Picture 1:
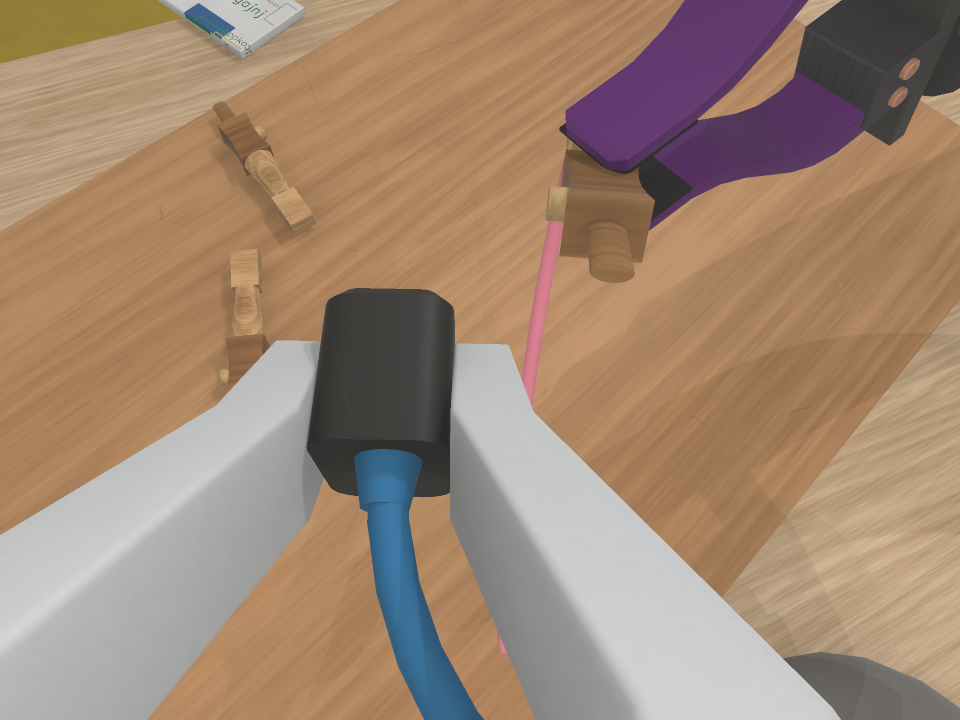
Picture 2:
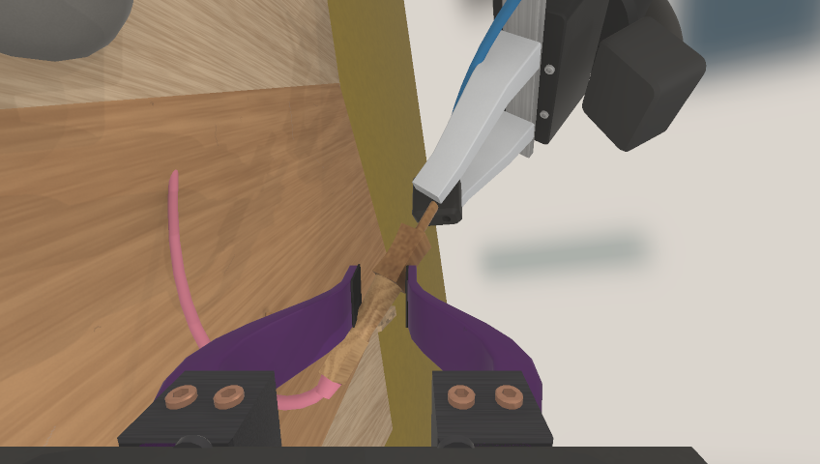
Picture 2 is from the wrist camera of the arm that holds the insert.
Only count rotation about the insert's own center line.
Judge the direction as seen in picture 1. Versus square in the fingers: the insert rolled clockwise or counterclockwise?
clockwise
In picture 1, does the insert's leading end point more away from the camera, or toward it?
toward
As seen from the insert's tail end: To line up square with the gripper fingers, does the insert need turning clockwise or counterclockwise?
clockwise
